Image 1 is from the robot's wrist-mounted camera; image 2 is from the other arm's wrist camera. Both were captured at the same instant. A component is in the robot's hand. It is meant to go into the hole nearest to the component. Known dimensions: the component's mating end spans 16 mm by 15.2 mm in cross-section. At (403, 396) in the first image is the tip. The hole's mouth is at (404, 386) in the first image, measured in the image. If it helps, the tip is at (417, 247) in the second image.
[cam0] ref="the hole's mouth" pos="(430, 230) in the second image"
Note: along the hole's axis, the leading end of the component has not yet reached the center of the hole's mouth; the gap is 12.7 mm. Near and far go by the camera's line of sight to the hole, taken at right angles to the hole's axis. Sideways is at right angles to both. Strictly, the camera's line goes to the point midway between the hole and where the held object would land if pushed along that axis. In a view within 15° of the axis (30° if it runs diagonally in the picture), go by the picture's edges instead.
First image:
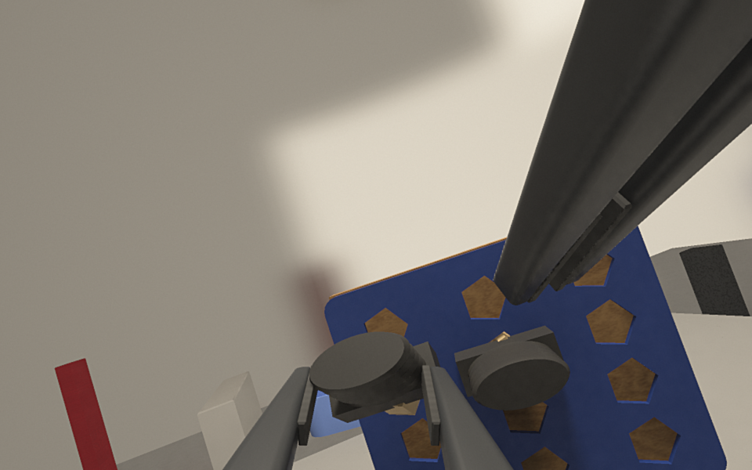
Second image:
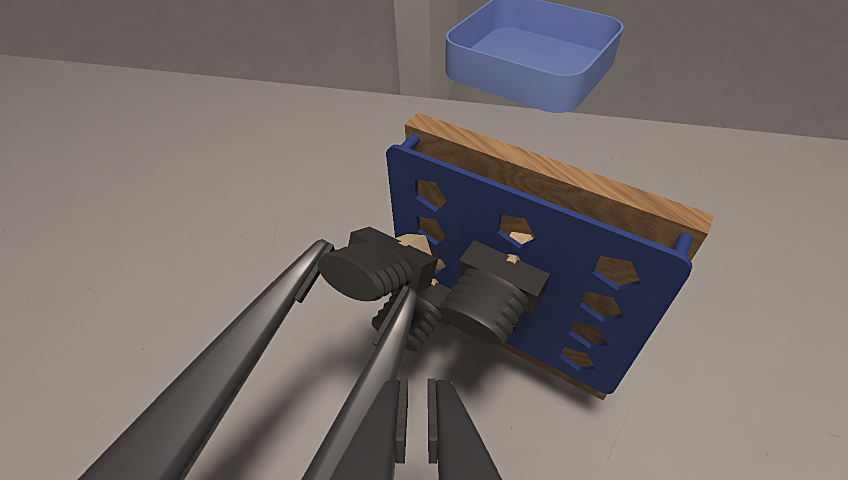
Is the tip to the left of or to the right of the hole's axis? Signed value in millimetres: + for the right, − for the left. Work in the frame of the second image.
1

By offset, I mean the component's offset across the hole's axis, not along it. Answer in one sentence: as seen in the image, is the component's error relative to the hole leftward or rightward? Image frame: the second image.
Its error is rightward.

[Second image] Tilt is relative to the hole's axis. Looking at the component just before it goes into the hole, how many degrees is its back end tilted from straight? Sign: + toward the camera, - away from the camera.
+27°

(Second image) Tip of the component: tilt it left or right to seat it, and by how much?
Left by 15°

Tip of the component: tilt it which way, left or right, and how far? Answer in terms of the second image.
15° to the left

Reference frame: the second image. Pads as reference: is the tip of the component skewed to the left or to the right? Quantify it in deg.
Right, 18°
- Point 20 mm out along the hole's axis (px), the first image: (400, 402)
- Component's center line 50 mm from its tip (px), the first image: (360, 363)
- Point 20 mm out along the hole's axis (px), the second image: (408, 256)
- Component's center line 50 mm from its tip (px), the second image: (352, 275)
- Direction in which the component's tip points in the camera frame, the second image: [0.50, -0.20, 0.84]
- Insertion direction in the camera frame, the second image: [0.54, -0.64, 0.55]
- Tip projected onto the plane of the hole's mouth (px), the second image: (431, 231)
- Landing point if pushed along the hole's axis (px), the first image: (406, 386)

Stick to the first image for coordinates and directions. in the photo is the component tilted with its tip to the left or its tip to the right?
right

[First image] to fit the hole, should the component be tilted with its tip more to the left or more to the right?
left
